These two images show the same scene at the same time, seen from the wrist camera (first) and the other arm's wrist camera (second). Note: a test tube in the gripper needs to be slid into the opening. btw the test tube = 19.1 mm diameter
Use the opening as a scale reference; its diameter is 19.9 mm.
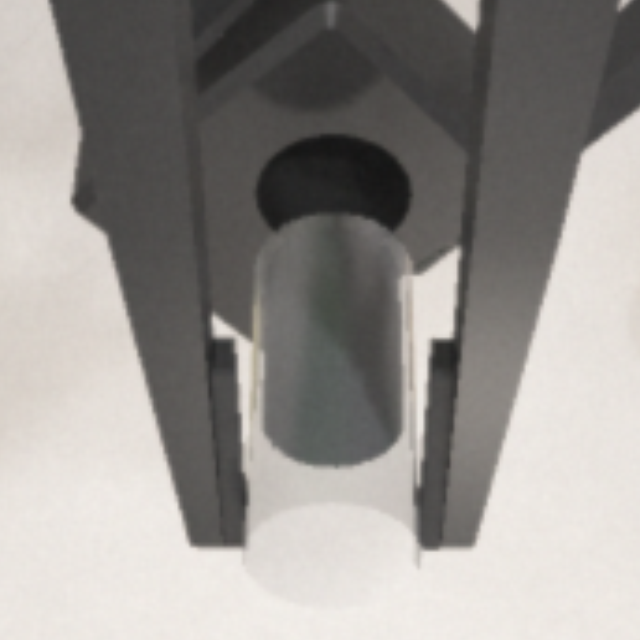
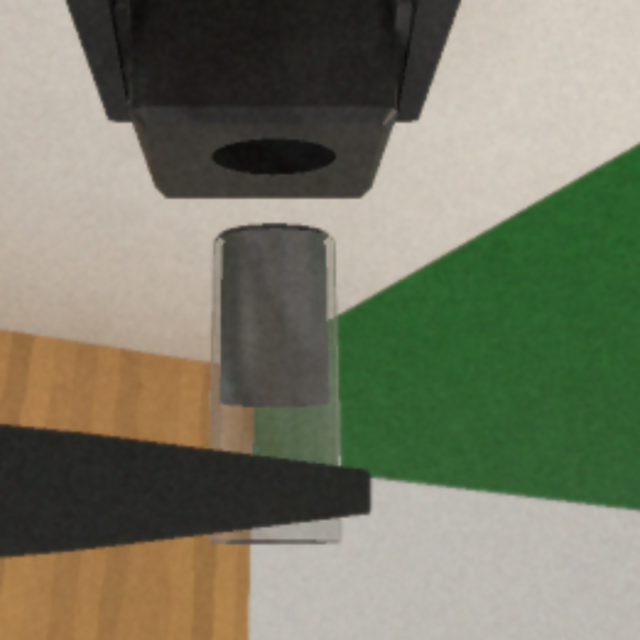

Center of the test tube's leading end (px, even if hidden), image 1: [333, 266]
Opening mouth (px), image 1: [333, 196]
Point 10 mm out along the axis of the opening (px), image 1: [333, 251]
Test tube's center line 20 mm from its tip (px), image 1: [333, 388]
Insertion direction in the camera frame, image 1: [0.00, -0.81, 0.59]
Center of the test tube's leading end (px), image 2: [274, 236]
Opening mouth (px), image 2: [273, 157]
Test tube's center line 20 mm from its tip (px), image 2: [274, 367]
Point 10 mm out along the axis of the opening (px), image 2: [273, 218]
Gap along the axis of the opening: 0.013 m
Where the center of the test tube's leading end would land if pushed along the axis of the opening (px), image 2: [273, 157]
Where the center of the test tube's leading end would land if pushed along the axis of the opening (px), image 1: [333, 196]
